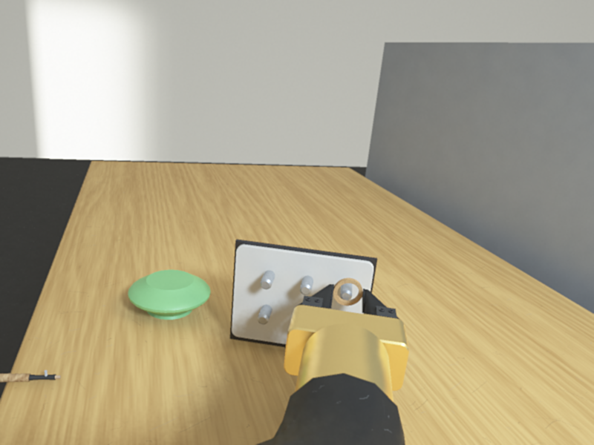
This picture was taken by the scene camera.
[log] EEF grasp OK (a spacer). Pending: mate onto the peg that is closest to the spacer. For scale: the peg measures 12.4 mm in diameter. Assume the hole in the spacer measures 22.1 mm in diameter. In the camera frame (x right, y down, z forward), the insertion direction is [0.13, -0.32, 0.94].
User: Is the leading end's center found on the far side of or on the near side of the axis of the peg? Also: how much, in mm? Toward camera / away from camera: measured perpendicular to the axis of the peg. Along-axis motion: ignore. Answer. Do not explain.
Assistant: 7.6 mm to the near side

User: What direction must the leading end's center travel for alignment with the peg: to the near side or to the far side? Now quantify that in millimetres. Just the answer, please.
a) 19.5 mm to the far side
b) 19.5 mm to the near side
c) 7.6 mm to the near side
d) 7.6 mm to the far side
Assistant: d

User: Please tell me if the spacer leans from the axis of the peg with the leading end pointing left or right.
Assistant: Left
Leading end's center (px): (347, 290)
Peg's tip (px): (346, 296)
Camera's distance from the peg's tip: 50.8 cm
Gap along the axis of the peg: 2.2 mm
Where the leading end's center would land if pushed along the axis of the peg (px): (347, 289)
